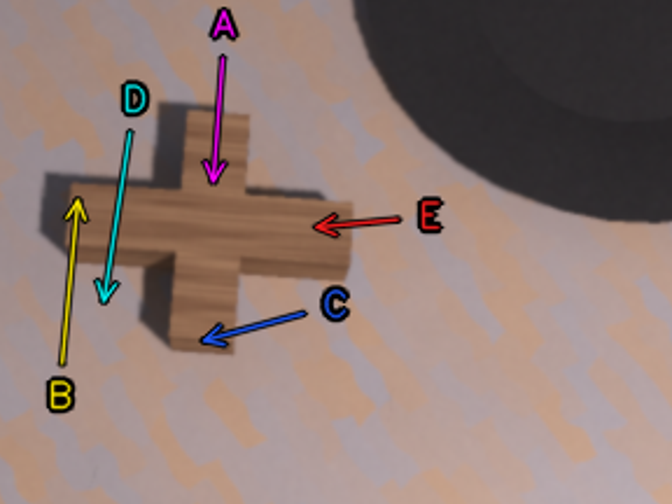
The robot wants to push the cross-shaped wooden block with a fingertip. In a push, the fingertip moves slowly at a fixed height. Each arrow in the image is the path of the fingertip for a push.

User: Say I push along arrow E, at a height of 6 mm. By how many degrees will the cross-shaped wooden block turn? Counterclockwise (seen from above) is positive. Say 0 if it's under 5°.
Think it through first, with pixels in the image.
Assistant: The push goes from [398, 219] to [316, 227].
In the image, it goes mostly left.
The center of mass is at [210, 233]. Projected to the push's height, it's at [211, 239].
The push's line passes through the center of mass.
Pushing left, through the center of mass, slides it with almost no turn.
Answer: 0
